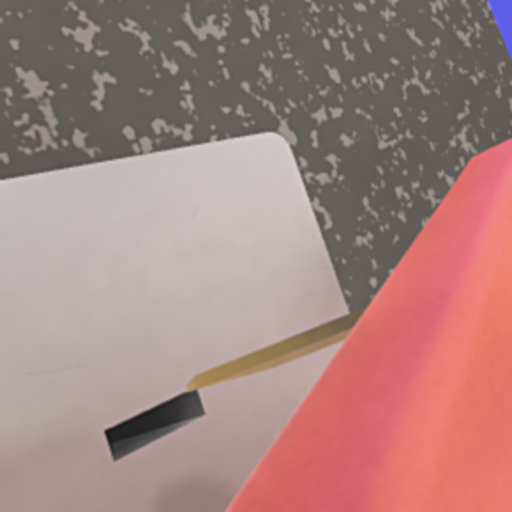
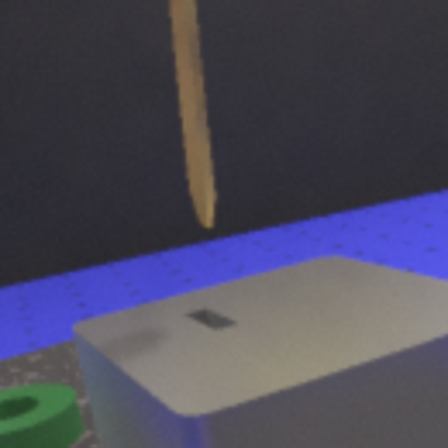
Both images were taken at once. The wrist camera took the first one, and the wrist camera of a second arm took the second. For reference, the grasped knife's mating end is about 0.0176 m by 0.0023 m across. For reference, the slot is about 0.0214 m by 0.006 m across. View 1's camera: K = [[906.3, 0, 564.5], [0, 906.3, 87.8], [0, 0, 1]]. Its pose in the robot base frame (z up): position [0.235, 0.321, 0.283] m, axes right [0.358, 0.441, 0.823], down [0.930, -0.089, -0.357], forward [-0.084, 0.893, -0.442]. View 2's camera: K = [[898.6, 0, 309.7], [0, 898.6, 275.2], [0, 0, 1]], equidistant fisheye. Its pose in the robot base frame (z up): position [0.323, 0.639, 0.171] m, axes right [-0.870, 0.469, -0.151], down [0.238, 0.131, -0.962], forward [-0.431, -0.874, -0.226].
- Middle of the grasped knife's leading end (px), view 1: [204, 383]
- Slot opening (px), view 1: [157, 422]
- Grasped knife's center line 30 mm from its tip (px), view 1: [328, 335]
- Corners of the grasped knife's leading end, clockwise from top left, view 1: [186, 385], [220, 376], [221, 382], [187, 391]
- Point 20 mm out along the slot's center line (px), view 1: [224, 401]
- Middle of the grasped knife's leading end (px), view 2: [205, 224]
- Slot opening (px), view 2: [210, 318]
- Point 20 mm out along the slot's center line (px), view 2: [196, 239]
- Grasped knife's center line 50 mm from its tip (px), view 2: [183, 20]
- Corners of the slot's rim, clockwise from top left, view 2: [184, 314], [206, 308], [239, 323], [216, 330]
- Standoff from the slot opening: 22.3 mm
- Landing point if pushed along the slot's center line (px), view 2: [221, 310]
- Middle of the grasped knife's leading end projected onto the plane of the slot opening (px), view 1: [129, 408]

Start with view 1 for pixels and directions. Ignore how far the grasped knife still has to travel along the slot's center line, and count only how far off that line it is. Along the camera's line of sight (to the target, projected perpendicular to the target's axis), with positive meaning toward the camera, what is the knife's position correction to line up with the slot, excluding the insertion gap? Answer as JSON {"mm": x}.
{"mm": -5.2}

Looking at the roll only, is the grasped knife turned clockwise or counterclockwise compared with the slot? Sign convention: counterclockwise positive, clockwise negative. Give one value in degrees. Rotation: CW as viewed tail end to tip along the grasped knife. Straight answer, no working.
-9

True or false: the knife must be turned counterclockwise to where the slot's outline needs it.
True

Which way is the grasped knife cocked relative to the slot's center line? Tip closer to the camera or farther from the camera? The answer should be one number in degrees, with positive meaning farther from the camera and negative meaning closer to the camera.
-4

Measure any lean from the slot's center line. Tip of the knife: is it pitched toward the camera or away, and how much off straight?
Toward, 4°

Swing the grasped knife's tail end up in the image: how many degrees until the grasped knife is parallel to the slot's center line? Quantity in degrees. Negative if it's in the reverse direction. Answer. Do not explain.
-3

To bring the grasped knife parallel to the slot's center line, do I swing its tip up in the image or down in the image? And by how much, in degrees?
Up, 3 degrees

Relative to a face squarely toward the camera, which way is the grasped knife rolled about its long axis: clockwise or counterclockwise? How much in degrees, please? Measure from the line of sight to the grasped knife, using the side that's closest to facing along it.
Clockwise, 5 degrees

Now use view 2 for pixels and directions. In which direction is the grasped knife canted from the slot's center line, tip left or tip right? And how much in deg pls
Left, 3 degrees

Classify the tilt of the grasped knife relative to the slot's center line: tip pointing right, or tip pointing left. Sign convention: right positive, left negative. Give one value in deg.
-3
